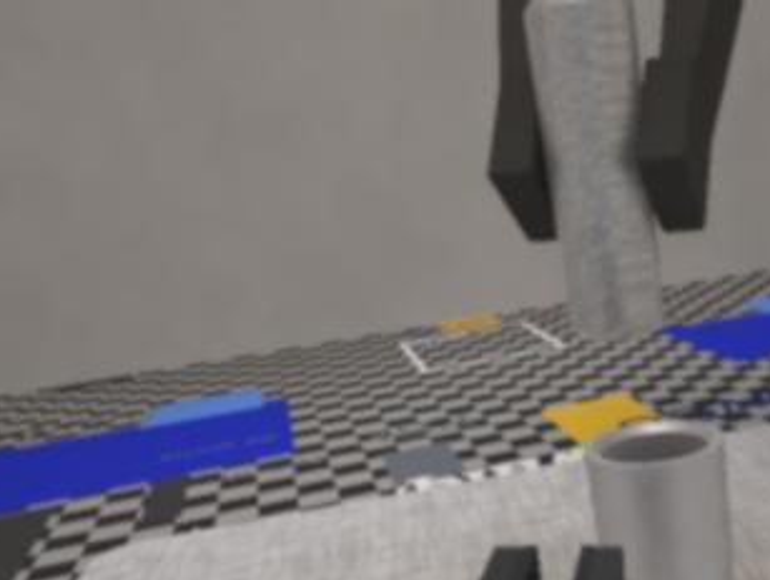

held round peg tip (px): x=619, y=333
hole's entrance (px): x=653, y=441
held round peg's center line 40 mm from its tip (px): x=584, y=49
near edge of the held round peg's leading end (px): x=620, y=340
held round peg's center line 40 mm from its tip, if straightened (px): x=584, y=49
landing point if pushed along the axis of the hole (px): x=628, y=400
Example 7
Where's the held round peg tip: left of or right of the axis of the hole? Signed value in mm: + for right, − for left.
-3.3
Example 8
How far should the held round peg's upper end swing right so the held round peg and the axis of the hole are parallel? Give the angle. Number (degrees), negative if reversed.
0
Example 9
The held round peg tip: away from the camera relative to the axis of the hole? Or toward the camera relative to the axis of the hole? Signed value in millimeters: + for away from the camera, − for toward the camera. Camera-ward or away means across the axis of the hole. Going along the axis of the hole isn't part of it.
23.9
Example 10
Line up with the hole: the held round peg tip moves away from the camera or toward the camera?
toward
